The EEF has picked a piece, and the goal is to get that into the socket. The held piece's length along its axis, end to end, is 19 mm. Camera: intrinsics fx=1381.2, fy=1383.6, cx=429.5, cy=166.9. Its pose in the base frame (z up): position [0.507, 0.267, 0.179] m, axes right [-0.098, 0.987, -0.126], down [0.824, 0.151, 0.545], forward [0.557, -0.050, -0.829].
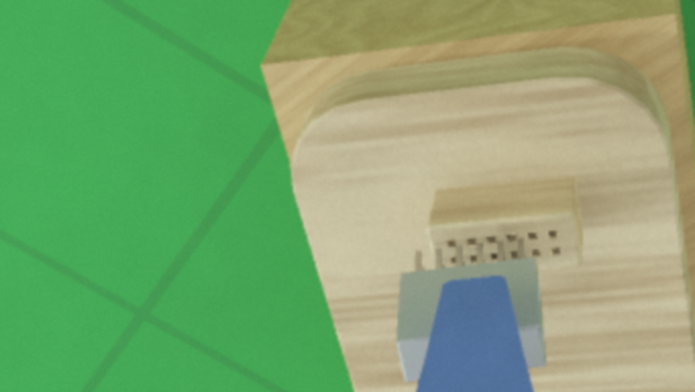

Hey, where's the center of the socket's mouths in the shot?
(503, 247)

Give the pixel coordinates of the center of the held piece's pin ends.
(471, 255)

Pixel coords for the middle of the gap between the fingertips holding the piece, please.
(481, 318)

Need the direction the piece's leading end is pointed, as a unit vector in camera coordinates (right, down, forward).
[0.02, -0.53, 0.85]

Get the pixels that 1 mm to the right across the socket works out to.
8.1

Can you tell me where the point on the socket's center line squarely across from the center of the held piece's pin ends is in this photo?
(502, 252)

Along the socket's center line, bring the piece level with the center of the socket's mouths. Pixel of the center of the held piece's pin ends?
(471, 250)

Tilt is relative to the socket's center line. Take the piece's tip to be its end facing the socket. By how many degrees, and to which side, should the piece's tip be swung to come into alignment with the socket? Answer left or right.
6 degrees, right

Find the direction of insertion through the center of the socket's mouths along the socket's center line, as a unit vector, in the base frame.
[0.00, 0.00, -1.00]

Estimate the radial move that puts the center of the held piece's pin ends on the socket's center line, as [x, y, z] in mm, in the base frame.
[-1.2, 3.8, 0.0]

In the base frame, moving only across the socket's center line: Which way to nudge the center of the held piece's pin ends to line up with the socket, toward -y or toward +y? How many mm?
+y, 3.8 mm

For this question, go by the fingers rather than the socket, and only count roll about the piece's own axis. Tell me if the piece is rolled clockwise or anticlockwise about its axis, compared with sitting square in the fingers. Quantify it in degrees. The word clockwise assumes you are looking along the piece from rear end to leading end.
Anticlockwise, 1°

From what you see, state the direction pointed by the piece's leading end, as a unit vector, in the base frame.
[0.03, -0.10, -0.99]

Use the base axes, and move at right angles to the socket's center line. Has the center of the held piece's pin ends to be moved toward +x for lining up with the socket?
No

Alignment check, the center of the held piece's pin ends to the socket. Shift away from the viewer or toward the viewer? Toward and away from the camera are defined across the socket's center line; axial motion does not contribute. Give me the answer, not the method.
Toward

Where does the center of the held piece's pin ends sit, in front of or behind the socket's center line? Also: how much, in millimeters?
Behind, 1.2 mm

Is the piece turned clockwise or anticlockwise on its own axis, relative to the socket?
Clockwise

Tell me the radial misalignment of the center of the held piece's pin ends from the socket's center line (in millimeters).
4.0 mm
